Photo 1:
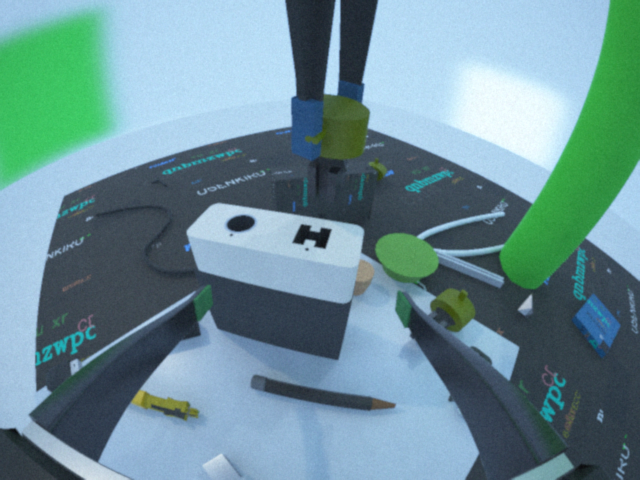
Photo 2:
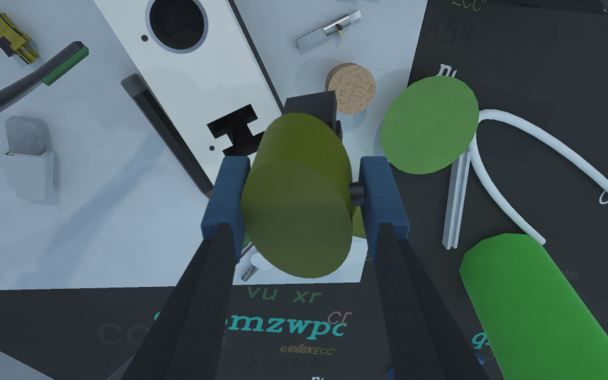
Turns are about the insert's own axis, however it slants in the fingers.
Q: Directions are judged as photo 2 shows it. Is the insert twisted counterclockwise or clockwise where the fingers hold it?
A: counterclockwise

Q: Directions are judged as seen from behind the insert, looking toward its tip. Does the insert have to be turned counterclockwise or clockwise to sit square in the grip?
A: clockwise

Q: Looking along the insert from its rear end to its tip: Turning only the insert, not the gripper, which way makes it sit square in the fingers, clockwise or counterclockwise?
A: clockwise
